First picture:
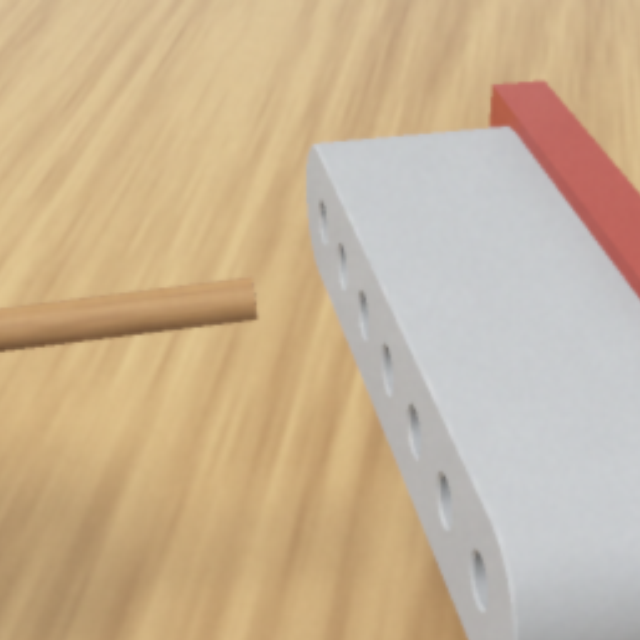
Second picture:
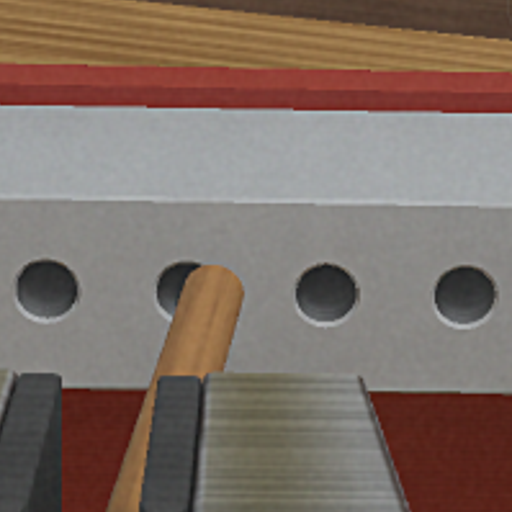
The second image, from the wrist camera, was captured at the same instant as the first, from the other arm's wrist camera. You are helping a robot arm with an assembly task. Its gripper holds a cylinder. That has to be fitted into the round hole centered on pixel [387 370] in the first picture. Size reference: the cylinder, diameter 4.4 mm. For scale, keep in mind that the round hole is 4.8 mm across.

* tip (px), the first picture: [255, 298]
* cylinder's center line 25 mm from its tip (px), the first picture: [11, 328]
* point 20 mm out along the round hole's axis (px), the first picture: [190, 392]
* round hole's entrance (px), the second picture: [326, 295]
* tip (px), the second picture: [213, 292]
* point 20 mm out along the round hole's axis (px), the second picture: [331, 406]
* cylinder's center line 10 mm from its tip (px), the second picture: [192, 360]
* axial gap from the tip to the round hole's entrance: 12 mm
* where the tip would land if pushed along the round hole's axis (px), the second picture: [219, 234]
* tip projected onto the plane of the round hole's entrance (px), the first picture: [369, 286]

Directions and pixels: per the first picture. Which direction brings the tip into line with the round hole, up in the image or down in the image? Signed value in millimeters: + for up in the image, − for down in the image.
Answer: -9

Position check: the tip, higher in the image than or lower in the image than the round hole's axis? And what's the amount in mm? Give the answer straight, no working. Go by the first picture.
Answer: higher, 9 mm

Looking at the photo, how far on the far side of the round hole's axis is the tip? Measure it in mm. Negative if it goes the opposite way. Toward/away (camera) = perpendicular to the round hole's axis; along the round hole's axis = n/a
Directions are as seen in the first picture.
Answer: 5

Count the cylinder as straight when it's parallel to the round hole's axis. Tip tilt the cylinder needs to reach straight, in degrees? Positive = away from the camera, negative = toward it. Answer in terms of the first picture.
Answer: +7.6°

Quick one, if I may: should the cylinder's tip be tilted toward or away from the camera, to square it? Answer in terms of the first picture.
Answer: Away

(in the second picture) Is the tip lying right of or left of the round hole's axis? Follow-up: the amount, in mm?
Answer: left, 8 mm

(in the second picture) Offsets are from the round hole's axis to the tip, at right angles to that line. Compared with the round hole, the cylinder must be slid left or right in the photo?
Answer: Right
